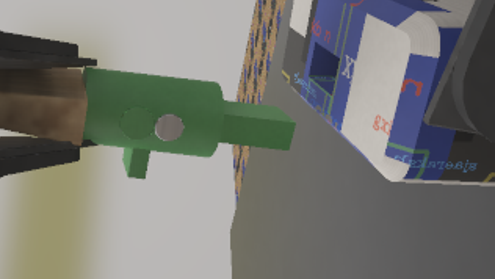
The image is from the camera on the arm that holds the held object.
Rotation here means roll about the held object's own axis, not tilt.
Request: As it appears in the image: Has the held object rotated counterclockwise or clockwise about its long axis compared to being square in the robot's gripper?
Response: Clockwise
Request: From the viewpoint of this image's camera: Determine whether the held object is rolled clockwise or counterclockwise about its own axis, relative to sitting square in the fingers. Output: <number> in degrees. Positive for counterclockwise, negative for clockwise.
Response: -18.1
